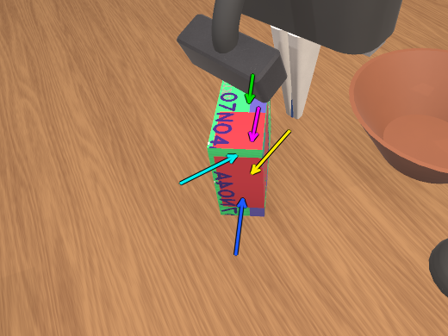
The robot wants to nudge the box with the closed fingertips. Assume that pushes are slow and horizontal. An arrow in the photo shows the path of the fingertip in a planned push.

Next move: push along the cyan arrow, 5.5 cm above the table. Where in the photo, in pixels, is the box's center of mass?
(245, 138)

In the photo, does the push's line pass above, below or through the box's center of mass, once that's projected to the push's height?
Below it

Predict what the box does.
It slides, and turns counterclockwise by about 15° (seen from above).
